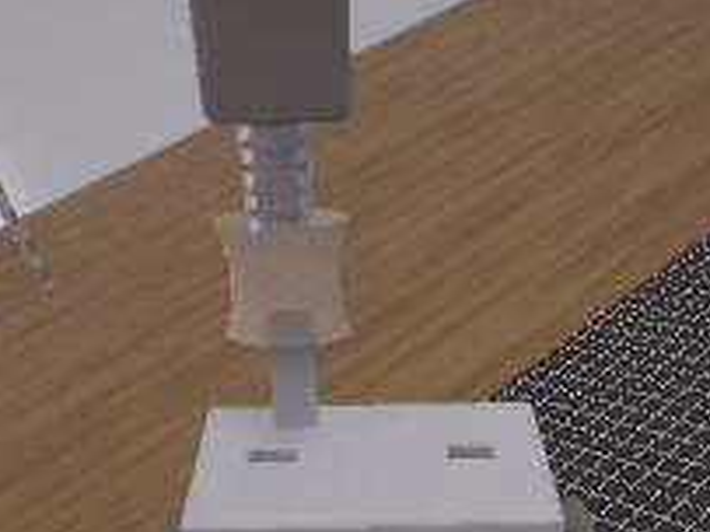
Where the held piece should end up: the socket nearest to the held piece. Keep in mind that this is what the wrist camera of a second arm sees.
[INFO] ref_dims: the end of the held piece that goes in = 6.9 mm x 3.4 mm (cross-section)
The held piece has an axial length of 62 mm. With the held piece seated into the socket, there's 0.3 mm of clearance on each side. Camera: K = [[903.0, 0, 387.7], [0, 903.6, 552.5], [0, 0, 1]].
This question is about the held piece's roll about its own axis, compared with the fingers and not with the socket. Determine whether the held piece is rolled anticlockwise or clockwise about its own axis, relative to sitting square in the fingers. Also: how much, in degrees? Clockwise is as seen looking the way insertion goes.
Hard to tell from this view: probably between 23° clockwise and 12° anticlockwise. I'd look again from closer, or from another side.

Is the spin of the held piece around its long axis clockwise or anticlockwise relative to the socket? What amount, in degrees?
Hard to tell from this view: somewhere between 6° clockwise and 29° anticlockwise. A closer look or another angle would help.

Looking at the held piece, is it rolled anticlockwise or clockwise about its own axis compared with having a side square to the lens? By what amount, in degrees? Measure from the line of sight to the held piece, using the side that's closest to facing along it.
Unclear from this view: probably between 24° clockwise and 11° anticlockwise. I'd look again from closer, or from another side.

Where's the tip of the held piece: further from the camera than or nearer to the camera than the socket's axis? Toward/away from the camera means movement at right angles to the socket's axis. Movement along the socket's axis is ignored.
Further

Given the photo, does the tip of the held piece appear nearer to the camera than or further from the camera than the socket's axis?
Further

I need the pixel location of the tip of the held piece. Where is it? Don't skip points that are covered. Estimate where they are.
(297, 422)

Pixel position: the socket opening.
(272, 454)

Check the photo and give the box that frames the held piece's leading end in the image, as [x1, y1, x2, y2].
[276, 416, 319, 429]

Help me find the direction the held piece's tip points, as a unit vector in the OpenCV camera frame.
[0.01, 0.75, 0.66]

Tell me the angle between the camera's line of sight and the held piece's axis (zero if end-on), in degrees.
57°

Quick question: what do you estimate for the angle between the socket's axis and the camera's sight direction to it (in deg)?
57°

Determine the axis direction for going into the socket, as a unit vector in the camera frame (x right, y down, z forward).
[0.00, 0.77, 0.64]

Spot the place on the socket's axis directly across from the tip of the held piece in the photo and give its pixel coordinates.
(270, 433)

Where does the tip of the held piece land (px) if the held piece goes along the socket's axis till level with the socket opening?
(299, 443)

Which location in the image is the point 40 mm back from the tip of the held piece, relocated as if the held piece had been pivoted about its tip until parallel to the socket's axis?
(277, 163)
